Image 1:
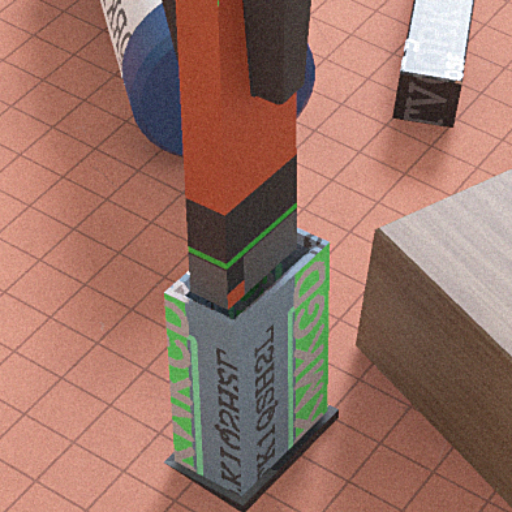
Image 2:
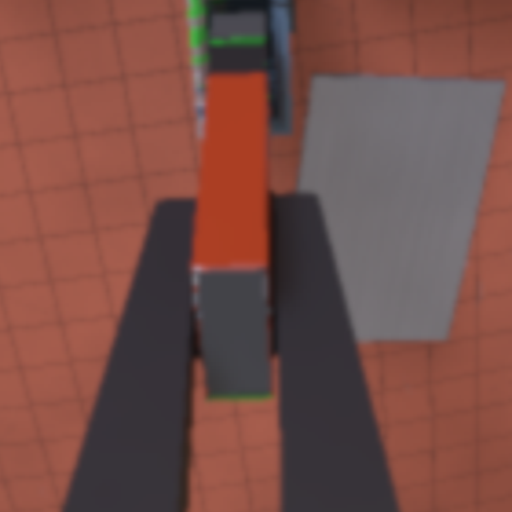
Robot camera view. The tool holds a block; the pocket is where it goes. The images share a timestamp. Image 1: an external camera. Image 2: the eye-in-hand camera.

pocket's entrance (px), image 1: x=248, y=266
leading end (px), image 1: x=244, y=270
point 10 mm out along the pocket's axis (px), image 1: x=247, y=226
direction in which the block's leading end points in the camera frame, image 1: [0.04, 0.74, 0.67]
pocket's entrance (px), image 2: x=241, y=62
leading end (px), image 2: x=242, y=70
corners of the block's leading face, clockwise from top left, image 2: x=212, y=14, x=264, y=11, x=270, y=123, x=220, y=125
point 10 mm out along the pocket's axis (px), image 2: x=240, y=90
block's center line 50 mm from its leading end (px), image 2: x=237, y=234
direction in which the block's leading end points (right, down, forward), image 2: [0.03, -0.38, 0.92]
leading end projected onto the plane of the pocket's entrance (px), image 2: x=242, y=69
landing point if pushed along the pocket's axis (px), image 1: x=244, y=270
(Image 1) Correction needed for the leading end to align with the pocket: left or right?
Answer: right
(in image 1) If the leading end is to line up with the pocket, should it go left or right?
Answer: right
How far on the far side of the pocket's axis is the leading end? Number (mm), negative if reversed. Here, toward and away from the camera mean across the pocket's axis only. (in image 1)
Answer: -1.1
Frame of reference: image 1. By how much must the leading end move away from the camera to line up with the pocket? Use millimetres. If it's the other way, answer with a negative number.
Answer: 1.1
